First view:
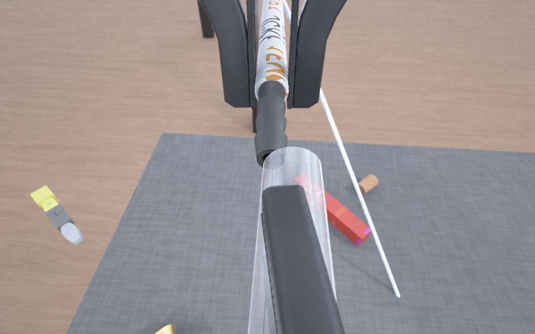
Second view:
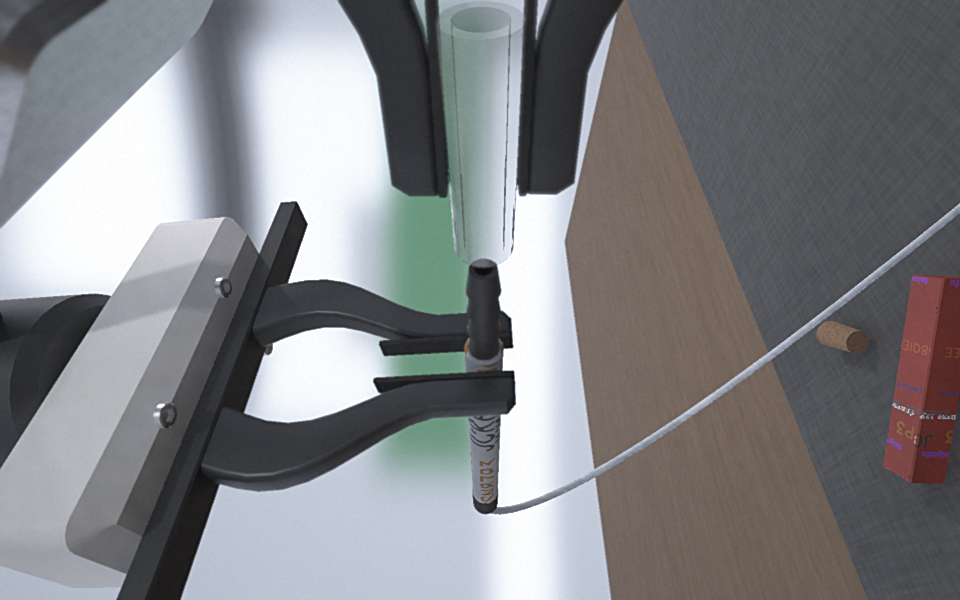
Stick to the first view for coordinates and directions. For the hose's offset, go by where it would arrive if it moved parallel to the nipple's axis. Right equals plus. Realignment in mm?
-4 mm
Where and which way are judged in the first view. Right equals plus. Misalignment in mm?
4 mm
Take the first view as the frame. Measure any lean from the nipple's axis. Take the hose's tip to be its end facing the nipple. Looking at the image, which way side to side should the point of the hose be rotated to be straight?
Left
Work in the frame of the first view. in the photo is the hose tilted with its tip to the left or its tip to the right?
right
